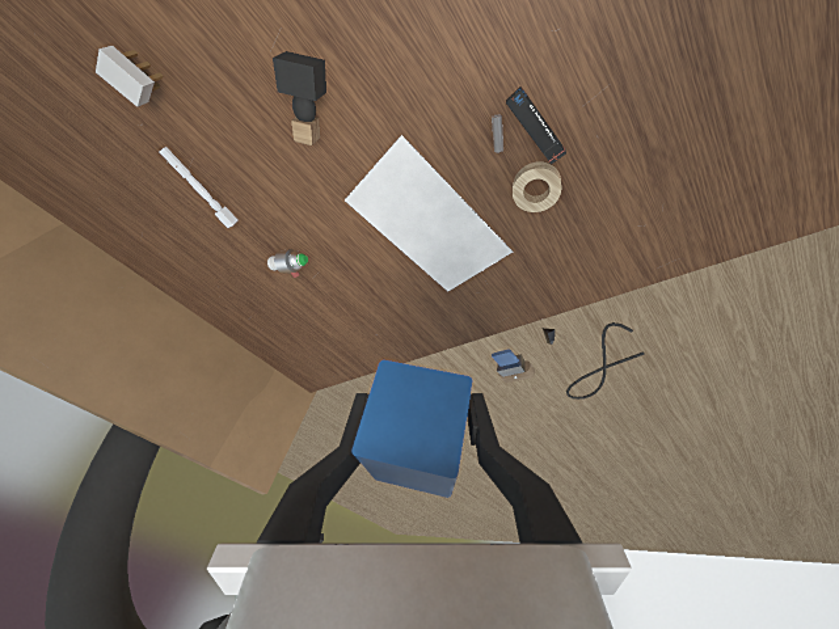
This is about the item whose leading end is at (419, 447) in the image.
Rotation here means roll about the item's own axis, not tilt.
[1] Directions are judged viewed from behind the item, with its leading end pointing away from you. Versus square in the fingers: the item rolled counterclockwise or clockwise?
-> clockwise

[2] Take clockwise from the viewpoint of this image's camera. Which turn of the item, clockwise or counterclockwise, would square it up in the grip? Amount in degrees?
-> counterclockwise, 13°

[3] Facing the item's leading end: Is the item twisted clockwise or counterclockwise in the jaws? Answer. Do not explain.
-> counterclockwise
